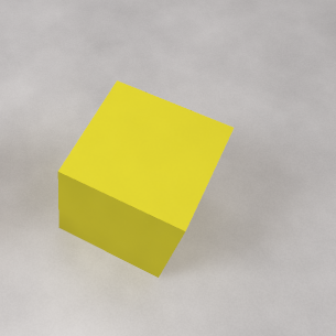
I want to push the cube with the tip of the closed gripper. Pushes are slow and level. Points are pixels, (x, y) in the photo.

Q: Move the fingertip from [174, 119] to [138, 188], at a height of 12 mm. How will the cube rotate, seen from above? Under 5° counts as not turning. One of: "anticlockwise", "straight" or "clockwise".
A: straight
